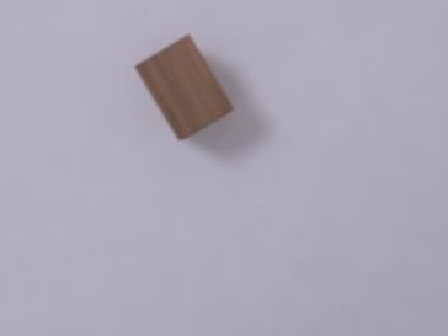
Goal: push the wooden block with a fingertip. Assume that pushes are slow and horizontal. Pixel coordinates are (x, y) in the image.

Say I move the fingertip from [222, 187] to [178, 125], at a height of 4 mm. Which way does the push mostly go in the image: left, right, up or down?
up

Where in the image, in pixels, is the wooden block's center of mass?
[186, 90]

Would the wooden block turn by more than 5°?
Yes
